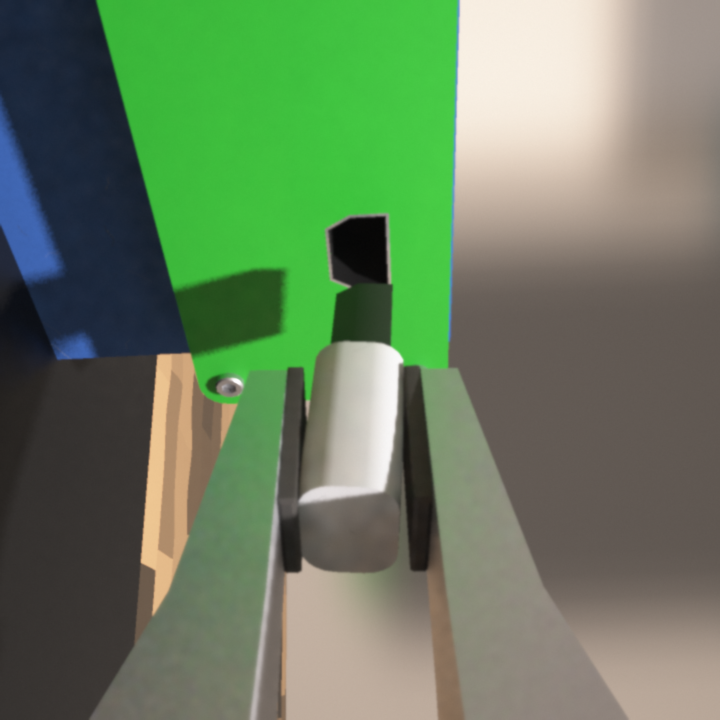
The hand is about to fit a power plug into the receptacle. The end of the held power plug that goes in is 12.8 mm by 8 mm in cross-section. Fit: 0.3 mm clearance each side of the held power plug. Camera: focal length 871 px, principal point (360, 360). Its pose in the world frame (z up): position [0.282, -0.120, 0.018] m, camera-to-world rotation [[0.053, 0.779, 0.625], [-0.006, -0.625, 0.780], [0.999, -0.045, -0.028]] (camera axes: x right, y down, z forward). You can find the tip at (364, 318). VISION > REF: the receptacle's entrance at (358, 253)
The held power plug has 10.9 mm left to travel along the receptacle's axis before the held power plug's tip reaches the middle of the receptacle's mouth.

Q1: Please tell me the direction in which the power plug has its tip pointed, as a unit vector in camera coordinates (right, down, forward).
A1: [0.05, -0.65, 0.75]

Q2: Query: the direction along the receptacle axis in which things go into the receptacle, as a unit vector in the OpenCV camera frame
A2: [-0.01, -0.71, 0.71]

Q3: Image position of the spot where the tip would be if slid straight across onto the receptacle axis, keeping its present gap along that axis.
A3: (359, 301)

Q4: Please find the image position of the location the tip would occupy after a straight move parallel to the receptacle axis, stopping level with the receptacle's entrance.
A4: (363, 270)

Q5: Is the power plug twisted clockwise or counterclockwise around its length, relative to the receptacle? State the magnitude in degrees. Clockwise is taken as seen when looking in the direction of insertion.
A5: Clockwise, 2.8°

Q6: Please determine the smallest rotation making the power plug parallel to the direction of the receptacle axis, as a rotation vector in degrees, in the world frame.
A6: [-3, 0, 4]

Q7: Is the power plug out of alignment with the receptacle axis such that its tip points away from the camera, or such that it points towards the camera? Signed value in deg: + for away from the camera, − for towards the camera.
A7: 4.1

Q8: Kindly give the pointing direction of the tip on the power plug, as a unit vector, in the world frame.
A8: [-0.04, 1.00, 0.06]

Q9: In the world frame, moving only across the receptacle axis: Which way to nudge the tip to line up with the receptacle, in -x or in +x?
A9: -x

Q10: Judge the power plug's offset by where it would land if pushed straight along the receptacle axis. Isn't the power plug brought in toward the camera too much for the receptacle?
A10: No

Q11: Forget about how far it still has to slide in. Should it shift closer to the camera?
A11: Yes

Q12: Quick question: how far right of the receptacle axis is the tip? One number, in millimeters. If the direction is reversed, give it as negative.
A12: 1

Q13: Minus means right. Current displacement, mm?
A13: -1 mm
